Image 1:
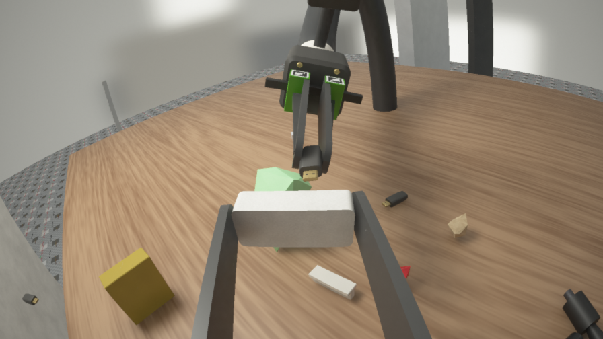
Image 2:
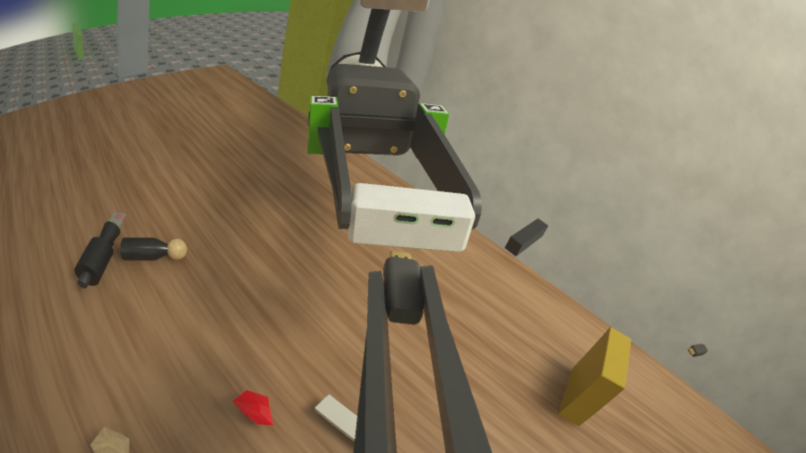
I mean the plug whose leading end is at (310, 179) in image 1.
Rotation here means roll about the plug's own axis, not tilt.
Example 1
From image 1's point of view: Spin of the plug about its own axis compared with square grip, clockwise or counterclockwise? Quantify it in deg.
18.3 degrees counterclockwise
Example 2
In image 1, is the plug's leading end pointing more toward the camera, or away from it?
toward
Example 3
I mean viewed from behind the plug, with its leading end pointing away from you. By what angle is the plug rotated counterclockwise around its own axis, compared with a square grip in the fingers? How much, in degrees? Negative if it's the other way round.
-18.3
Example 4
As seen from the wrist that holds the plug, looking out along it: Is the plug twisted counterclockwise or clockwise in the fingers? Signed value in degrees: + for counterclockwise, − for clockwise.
-18.3
